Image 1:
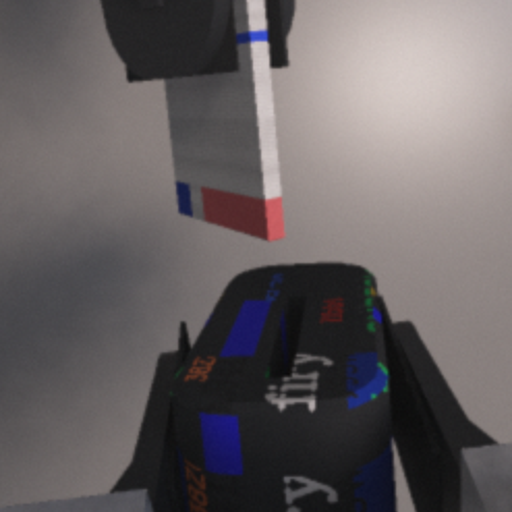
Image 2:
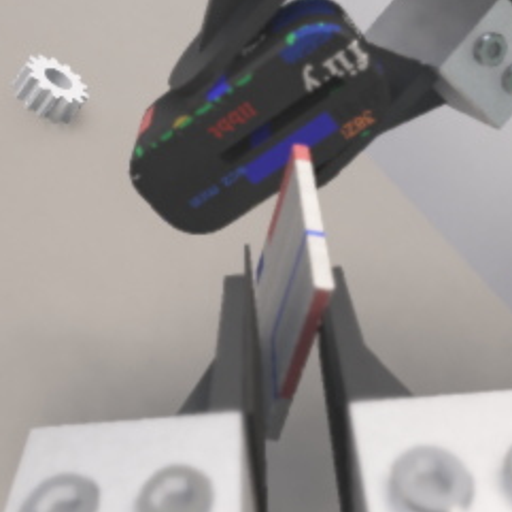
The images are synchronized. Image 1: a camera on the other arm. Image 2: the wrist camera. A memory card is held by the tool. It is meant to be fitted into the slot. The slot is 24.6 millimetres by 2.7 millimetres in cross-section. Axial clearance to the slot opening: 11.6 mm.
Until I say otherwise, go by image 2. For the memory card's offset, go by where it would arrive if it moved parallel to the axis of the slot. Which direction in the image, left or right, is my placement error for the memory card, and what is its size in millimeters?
Left, 1.7 mm
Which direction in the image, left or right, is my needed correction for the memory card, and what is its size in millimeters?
Right, 1.7 mm
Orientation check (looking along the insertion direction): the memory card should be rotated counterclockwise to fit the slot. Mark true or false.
False
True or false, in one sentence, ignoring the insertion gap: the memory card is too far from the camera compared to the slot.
True, it is too far from the camera.
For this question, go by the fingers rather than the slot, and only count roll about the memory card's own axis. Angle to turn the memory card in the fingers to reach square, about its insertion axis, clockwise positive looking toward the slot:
-19°
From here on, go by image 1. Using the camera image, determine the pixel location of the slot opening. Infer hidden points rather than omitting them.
(289, 330)
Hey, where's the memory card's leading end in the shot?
(225, 224)
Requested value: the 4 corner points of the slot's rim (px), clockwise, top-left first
(287, 295), (307, 295), (291, 377), (264, 378)
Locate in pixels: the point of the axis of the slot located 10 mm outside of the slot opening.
(281, 247)
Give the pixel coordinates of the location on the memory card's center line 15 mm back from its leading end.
(213, 105)
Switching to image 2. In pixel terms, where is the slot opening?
(280, 120)
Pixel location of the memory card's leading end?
(280, 211)
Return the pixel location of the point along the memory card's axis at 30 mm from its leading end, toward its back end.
(294, 355)
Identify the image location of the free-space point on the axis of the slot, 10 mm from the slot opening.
(284, 149)
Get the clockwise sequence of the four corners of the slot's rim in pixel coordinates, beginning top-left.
(217, 155), (337, 72), (346, 84), (227, 166)
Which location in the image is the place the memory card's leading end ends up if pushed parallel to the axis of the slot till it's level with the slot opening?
(276, 173)
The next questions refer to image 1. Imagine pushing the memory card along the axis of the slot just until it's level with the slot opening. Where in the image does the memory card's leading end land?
(234, 312)
